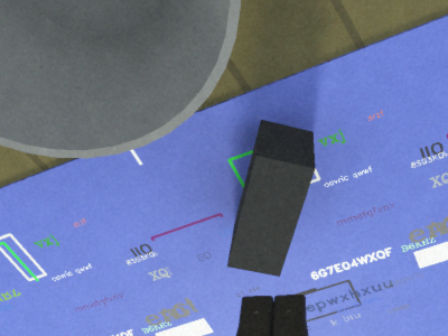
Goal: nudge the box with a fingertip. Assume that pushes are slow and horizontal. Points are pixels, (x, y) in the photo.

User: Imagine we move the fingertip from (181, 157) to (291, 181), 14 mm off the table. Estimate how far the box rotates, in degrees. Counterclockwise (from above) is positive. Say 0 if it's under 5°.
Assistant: -45
